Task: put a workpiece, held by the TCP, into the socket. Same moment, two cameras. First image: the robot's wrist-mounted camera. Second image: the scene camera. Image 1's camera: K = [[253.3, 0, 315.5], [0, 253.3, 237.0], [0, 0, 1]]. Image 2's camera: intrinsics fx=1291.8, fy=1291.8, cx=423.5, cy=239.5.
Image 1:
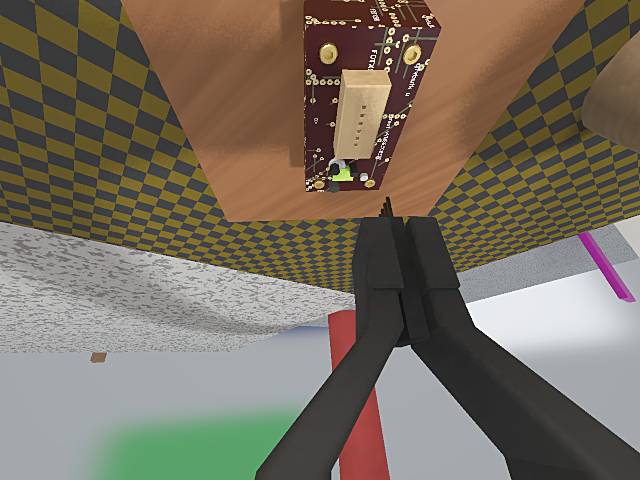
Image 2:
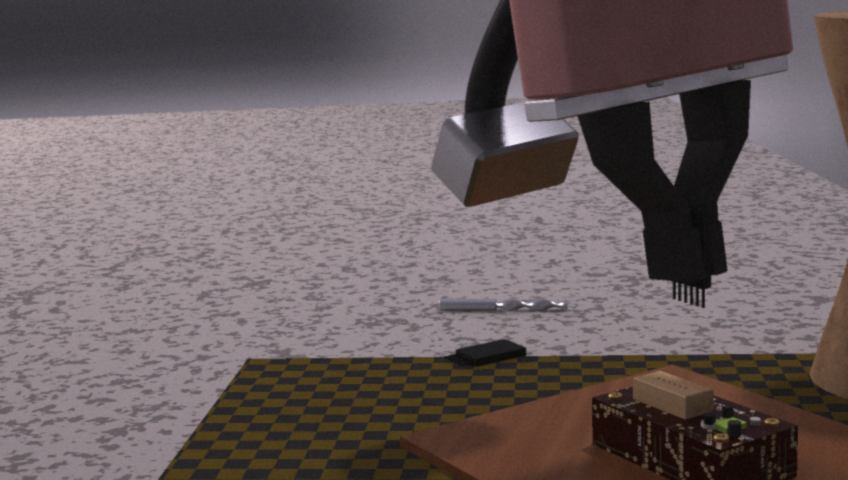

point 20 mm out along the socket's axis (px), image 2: [672, 323]
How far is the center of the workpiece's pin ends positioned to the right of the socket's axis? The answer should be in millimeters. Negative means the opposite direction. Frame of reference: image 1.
0.5
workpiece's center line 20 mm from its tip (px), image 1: [394, 287]
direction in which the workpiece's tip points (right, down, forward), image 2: [0.06, 0.97, 0.25]
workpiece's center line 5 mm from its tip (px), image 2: [688, 288]
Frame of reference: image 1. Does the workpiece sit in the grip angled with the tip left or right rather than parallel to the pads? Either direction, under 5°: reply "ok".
ok
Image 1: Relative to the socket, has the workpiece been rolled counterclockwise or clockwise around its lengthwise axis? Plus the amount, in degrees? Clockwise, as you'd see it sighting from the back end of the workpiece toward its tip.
2° counterclockwise
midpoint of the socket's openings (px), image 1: [359, 128]
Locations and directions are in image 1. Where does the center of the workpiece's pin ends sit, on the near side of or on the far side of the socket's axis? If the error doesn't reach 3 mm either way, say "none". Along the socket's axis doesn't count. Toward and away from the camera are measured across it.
far side
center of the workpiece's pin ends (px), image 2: [688, 303]
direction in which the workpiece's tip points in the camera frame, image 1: [-0.03, -0.88, 0.47]
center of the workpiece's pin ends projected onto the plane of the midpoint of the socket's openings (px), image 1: [364, 140]
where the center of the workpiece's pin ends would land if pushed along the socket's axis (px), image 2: [688, 385]
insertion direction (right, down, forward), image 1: [-0.06, -0.87, 0.49]
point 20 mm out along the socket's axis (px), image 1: [371, 179]
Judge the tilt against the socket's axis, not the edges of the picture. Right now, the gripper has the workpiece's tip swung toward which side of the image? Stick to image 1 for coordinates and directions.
Right
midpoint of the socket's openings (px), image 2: [672, 383]
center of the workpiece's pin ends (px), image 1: [381, 212]
